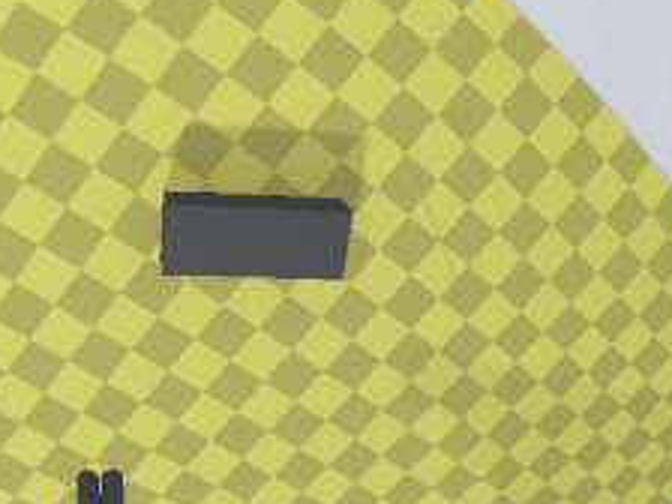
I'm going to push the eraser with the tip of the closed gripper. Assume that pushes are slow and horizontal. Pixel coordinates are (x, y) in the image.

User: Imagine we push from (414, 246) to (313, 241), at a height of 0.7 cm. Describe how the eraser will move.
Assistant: It slides along with almost no turn.
